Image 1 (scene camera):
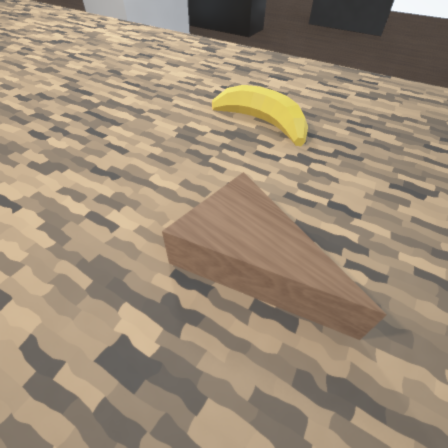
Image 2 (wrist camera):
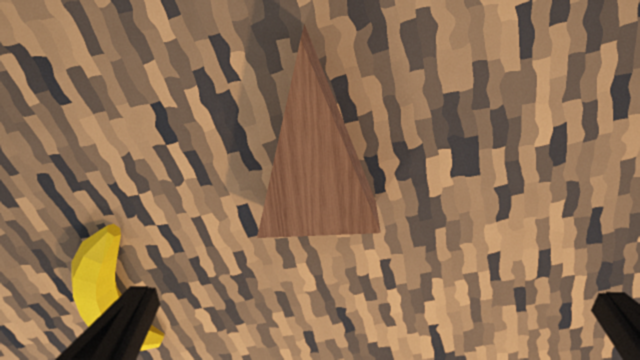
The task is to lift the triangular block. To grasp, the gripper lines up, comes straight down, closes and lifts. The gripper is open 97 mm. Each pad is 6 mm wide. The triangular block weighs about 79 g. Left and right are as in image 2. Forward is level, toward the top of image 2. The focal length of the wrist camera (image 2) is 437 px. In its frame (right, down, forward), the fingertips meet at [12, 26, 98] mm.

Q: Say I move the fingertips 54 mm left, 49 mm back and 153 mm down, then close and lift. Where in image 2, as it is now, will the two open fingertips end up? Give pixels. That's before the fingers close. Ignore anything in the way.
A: [171, 157] and [337, 158]

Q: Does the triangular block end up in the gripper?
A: No.

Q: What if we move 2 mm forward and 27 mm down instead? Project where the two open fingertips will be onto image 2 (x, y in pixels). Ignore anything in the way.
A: [190, 218] and [545, 221]
